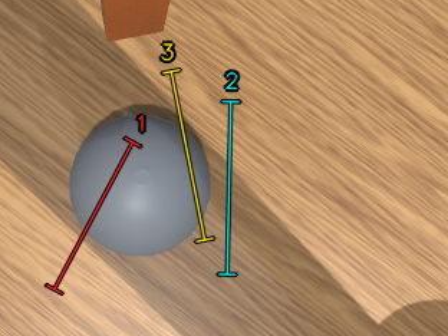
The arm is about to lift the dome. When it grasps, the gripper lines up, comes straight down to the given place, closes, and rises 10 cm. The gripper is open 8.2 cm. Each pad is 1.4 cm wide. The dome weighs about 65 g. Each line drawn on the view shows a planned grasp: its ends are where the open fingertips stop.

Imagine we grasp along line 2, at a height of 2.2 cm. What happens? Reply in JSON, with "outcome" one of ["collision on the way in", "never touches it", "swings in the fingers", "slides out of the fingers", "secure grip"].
{"outcome": "never touches it"}
